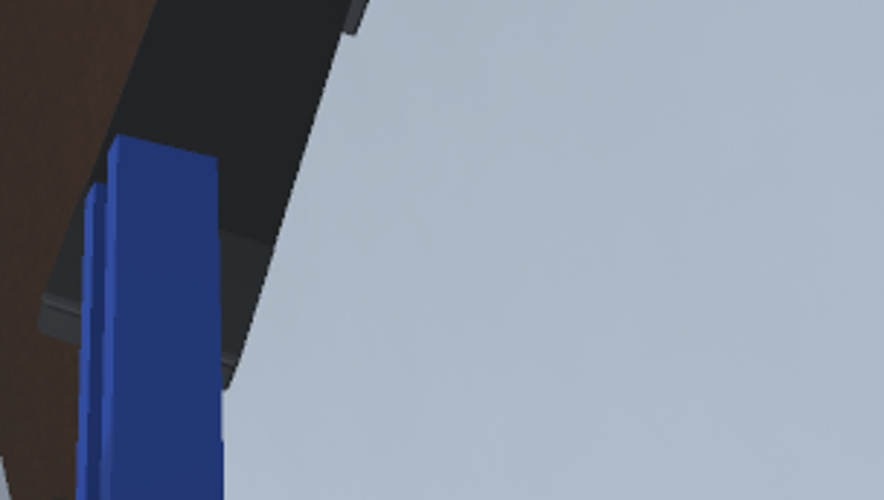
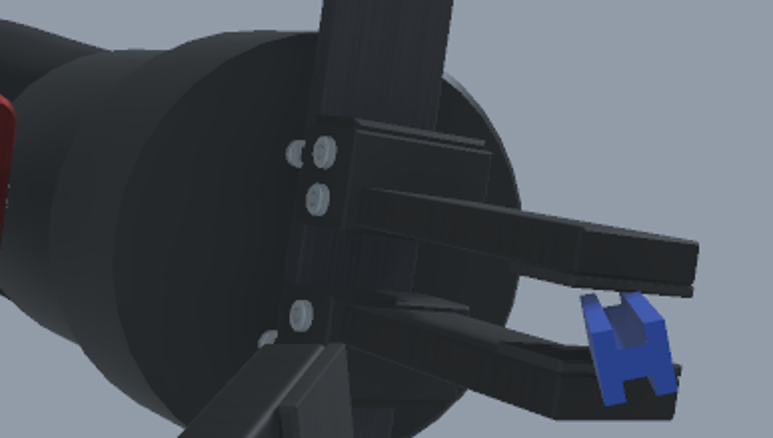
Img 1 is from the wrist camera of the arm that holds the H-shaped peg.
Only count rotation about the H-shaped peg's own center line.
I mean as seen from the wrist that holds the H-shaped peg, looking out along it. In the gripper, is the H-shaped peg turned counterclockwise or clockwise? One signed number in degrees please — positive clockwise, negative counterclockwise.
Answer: 19
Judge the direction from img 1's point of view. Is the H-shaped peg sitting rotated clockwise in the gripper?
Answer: yes
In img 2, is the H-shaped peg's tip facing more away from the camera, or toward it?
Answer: toward
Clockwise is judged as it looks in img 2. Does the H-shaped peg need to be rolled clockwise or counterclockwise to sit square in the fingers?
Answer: clockwise
